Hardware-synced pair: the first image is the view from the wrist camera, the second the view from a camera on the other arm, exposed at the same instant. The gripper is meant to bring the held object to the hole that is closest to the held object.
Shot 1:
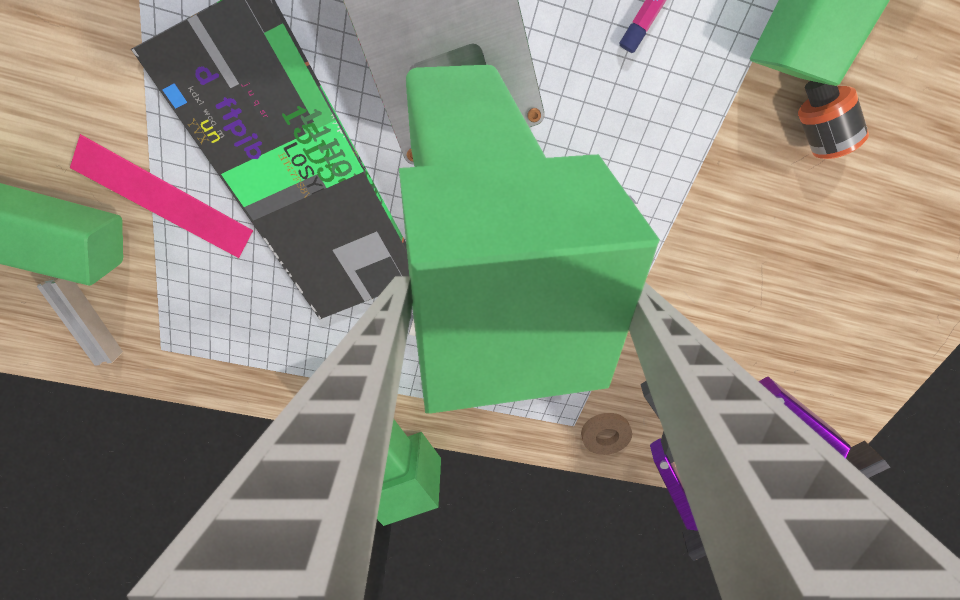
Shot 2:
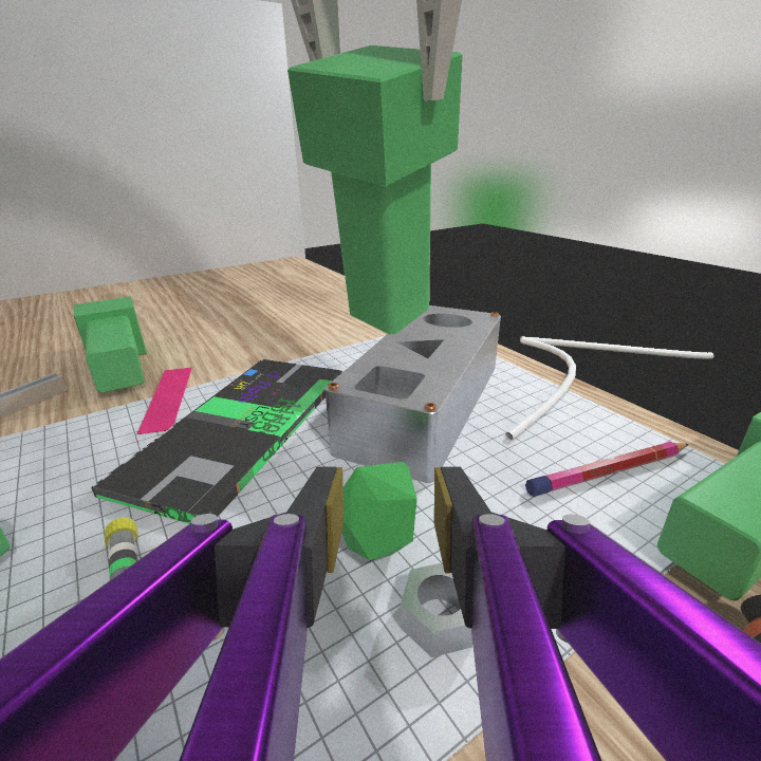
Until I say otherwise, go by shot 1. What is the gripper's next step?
Swing the held object's back end 9° left and 14° up in the image, pivoting on its tip. Twist it 17° counterclockwise, as seen from its back end. Then slide it straight in.
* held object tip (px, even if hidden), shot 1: (452, 111)
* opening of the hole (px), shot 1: (454, 93)
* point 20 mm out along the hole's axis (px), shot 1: (454, 100)
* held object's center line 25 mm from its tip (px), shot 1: (462, 139)
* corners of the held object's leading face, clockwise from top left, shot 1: (407, 69), (495, 66), (492, 147), (413, 153)
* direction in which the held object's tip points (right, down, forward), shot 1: [-0.18, -0.69, 0.70]
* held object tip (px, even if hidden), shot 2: (389, 311)
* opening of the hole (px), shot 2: (390, 381)
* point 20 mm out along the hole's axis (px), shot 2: (390, 353)
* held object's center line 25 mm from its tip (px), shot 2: (387, 275)
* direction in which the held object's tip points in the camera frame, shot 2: [0.06, 0.72, 0.70]
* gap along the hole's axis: 48.9 mm
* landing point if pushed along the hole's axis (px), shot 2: (390, 381)
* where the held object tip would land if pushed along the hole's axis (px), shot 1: (455, 94)
